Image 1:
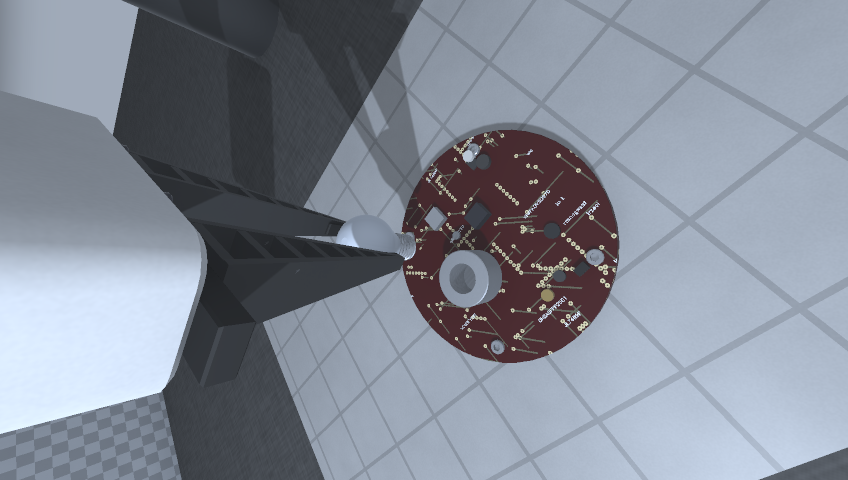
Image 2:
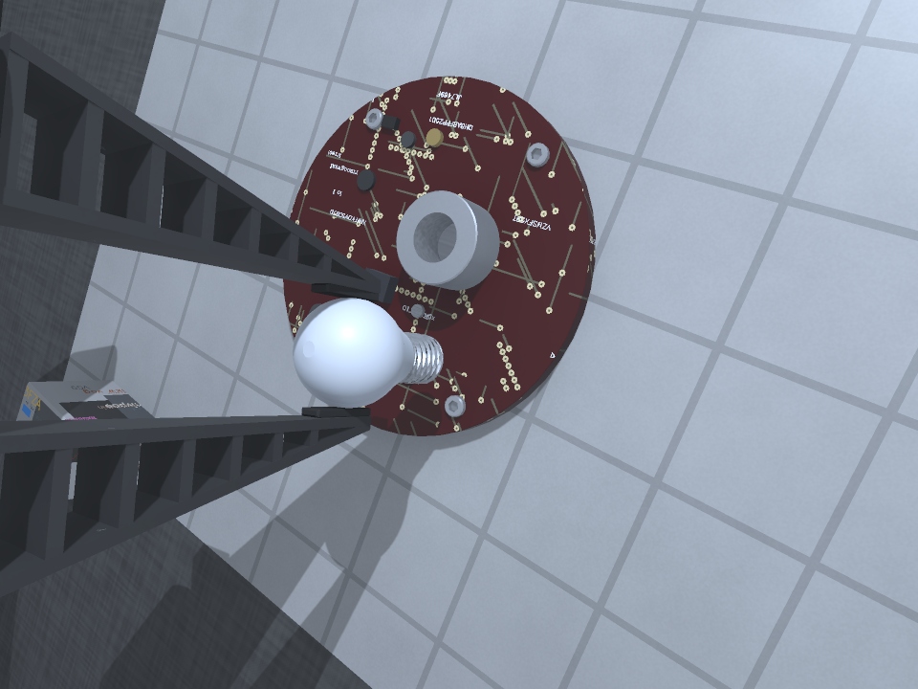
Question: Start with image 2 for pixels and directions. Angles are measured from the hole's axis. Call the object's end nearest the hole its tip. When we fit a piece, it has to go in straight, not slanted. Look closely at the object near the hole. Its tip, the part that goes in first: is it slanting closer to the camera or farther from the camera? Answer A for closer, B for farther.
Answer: A

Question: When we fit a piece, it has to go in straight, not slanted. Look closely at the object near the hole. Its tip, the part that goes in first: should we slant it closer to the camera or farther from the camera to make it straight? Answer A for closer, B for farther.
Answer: B

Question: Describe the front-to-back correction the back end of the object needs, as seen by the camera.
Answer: Leaning toward the camera

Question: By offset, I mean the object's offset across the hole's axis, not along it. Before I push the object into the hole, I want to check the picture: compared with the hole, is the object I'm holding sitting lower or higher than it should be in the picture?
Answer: lower

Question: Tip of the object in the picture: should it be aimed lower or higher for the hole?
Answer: higher

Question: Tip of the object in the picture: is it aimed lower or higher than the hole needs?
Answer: lower

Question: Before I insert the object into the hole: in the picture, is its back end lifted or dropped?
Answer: Lifted
